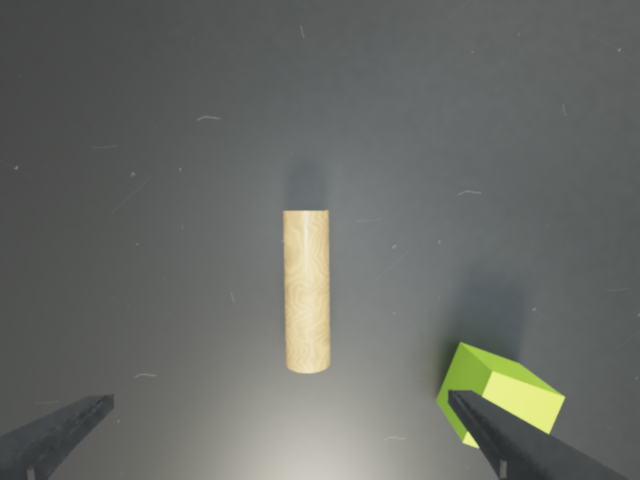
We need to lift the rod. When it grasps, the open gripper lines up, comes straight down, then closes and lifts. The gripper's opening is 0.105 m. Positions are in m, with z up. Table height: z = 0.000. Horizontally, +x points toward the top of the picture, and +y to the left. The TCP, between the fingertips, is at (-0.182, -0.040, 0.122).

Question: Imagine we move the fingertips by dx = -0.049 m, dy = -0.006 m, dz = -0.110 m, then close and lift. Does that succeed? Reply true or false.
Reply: false
